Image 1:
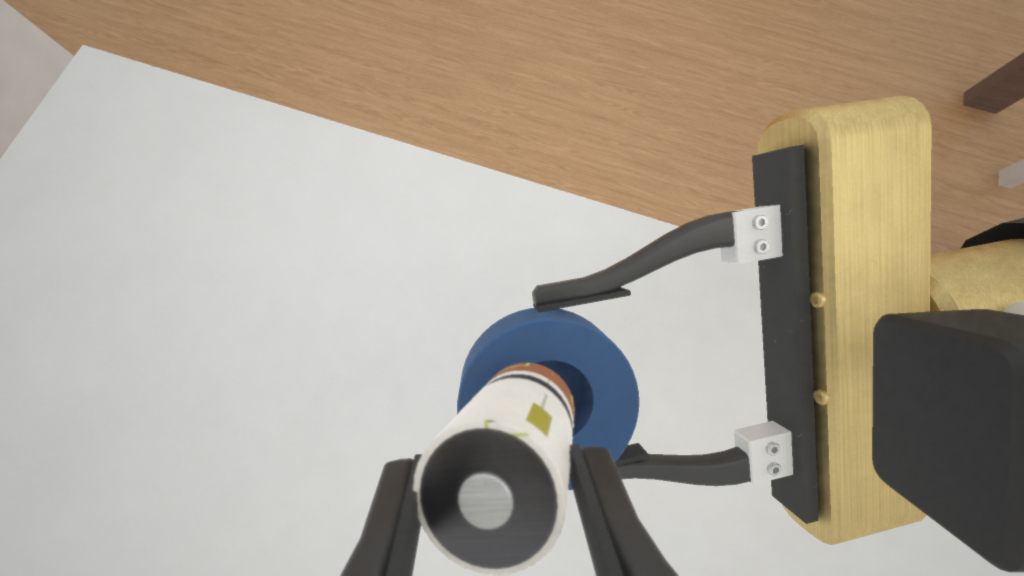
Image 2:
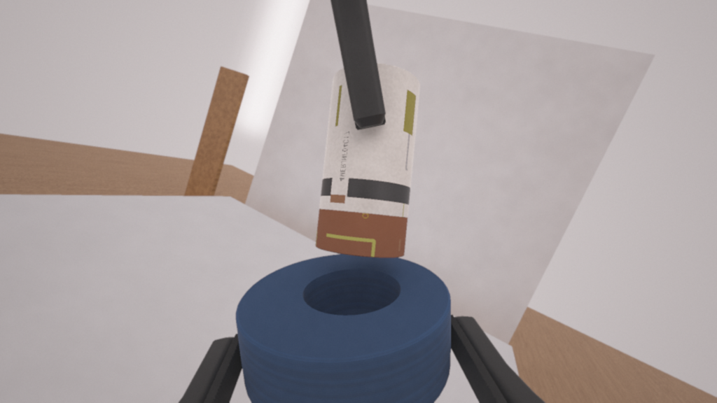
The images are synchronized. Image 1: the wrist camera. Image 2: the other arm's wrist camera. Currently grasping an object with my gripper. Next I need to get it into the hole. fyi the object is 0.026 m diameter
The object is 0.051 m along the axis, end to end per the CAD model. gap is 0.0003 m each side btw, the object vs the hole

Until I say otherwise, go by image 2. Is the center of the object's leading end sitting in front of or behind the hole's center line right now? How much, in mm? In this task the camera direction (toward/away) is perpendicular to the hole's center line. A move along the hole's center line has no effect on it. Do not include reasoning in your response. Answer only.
behind, 7 mm
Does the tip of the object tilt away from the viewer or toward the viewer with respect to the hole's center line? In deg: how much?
toward, 13°
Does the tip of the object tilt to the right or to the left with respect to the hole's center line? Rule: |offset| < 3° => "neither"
left
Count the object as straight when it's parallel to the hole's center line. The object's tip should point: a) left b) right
b
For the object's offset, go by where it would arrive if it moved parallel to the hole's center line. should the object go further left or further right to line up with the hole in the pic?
further left
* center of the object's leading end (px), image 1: [527, 408]
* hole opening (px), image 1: [550, 402]
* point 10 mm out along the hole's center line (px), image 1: [555, 417]
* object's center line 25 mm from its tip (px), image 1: [512, 441]
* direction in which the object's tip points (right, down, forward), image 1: [0.18, -0.02, 0.98]
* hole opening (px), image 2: [351, 288]
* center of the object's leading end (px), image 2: [359, 250]
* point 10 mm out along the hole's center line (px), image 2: [349, 253]
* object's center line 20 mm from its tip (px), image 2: [366, 183]
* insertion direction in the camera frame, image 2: [0.05, 0.98, 0.18]
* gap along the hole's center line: 8 mm
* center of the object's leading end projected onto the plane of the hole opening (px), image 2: [361, 276]
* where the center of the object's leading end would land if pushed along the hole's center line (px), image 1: [525, 396]
